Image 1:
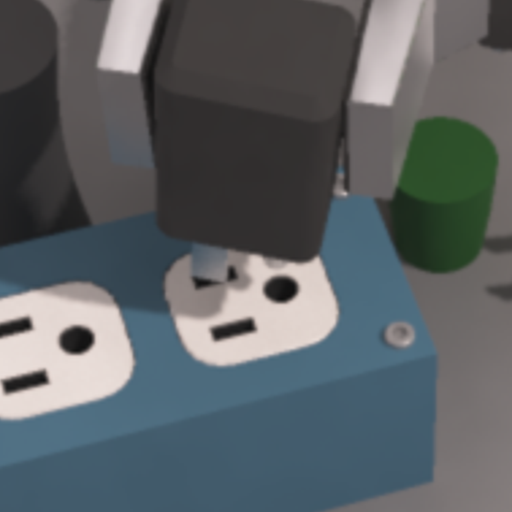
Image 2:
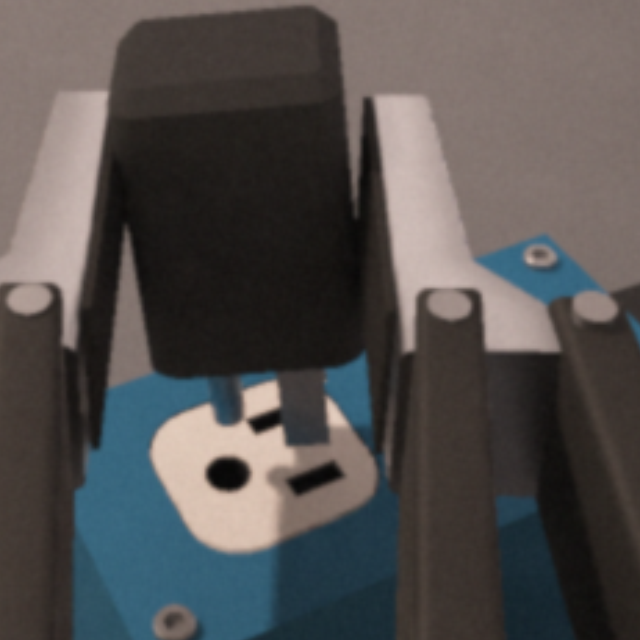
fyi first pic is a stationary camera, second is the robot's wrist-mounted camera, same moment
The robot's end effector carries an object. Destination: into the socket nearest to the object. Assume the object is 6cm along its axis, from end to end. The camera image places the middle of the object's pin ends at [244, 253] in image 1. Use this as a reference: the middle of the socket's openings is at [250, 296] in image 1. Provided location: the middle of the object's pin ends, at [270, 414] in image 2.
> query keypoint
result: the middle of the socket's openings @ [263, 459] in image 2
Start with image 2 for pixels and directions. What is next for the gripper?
Tilt the object's back end 7 degrees right and 5 degrees to the near side, pivoting on its bottom. Turn it 27 degrees counterclockwise, as seen from its back end. Shift the object 0.8 mm left and 1.2 mm to the far side. Then push it straight in.

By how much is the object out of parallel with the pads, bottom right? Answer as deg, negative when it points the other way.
7

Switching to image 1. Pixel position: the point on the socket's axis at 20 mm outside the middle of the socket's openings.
[243, 226]

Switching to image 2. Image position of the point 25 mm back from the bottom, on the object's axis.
[252, 272]

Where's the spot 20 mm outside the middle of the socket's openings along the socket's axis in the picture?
[266, 361]

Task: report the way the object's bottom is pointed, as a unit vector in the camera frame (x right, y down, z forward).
[0.10, 0.89, 0.45]

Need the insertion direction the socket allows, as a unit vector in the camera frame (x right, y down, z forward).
[-0.01, 0.85, 0.53]

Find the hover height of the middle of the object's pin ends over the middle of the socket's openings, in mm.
10.8 mm

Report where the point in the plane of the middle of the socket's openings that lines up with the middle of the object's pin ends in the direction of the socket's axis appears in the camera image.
[269, 466]

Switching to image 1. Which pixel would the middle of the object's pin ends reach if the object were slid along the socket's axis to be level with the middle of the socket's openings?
[248, 290]

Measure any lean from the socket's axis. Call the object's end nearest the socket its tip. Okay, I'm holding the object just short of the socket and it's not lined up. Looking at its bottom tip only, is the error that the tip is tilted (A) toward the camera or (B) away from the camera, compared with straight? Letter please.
B

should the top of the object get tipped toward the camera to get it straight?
no

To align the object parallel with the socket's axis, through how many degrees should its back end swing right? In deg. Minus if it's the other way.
-5
